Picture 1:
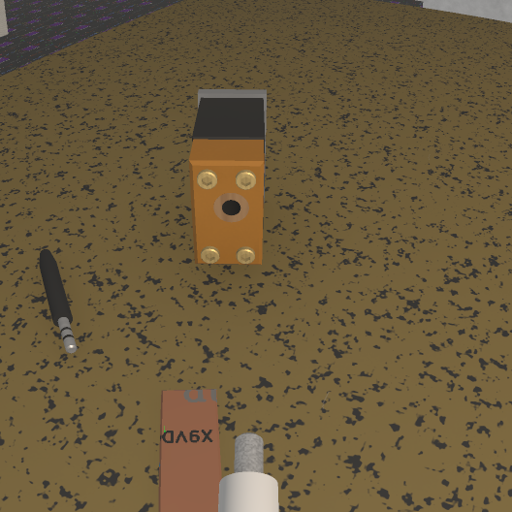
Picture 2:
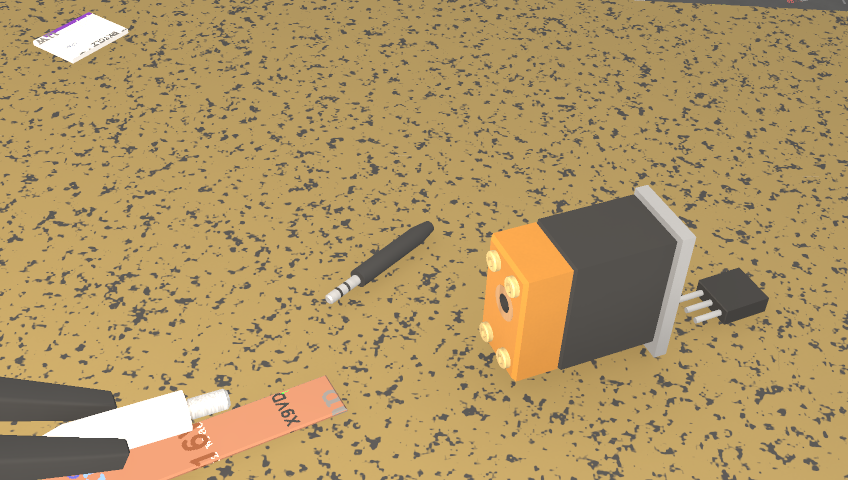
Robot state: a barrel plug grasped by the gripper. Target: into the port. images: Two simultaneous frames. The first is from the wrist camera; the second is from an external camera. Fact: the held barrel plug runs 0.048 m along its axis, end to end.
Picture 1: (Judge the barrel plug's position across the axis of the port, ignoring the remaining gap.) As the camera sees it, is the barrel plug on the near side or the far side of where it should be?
the near side
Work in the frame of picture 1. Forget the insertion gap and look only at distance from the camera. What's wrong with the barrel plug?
Too close to the camera.
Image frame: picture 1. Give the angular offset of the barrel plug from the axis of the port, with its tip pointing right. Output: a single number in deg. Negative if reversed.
0
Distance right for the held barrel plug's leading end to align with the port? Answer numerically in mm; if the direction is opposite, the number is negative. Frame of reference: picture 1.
-6.1
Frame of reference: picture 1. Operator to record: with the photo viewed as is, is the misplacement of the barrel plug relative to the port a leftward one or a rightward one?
Rightward
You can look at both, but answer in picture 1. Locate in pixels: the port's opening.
(231, 207)
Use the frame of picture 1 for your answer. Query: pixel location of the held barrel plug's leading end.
(249, 437)
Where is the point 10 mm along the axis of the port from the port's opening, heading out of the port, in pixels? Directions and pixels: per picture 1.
(230, 226)
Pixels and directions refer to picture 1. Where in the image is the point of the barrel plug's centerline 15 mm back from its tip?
(248, 503)
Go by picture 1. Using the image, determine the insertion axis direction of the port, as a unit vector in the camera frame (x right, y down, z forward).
[0.00, -0.45, 0.89]
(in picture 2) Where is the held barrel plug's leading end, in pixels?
(228, 397)
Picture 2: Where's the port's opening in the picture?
(504, 303)
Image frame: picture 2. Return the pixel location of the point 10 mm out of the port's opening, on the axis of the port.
(473, 311)
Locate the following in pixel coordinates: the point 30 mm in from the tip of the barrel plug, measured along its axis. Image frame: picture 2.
(112, 432)
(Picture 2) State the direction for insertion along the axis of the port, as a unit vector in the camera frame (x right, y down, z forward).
[0.91, -0.23, 0.33]
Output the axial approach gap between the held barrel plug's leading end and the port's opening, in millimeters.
83.6 mm
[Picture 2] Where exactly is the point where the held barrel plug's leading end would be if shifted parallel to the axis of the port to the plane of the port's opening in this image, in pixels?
(514, 315)
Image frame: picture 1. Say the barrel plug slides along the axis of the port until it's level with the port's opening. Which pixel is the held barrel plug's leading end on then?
(250, 206)
